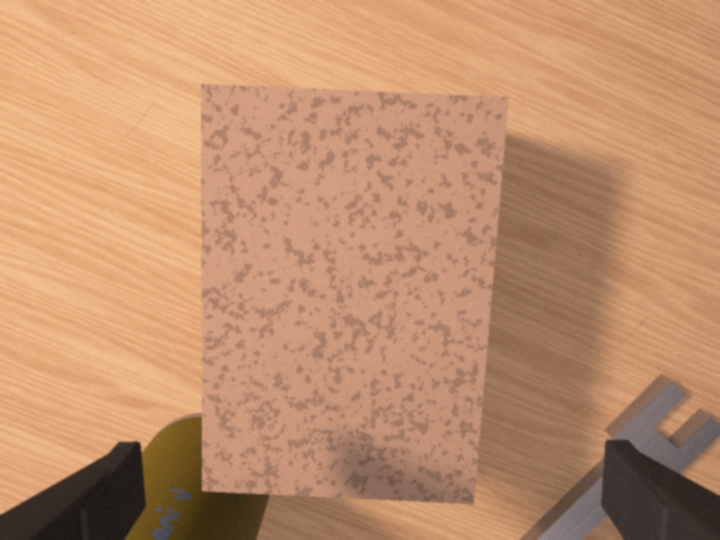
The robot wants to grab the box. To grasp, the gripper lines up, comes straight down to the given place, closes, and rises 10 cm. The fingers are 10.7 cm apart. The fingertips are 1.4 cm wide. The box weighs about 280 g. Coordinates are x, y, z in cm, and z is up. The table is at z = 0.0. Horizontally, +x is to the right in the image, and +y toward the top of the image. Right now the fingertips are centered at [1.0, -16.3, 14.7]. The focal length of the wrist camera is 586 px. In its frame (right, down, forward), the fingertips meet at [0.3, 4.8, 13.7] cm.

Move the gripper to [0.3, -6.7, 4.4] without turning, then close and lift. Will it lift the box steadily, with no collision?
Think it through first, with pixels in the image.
Open fingertips: [212, 102] and [495, 98]
Their height above the table: 4.4 cm
Way in: clear.
The fingers overlap it by 4.3 cm from their tips.
Width at the pads: 9.4 cm
Once gripped, the pads press on it head-on.
Weight: about 280 g
Center of mass: [349, 281], 6.8 cm horizontally from the middle of where it's gripped
The pads can hold that.
Answer: Yes.

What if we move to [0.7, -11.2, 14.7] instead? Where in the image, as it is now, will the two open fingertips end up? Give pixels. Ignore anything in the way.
[115, 263] and [604, 259]

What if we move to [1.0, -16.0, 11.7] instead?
[183, 410] and [561, 408]
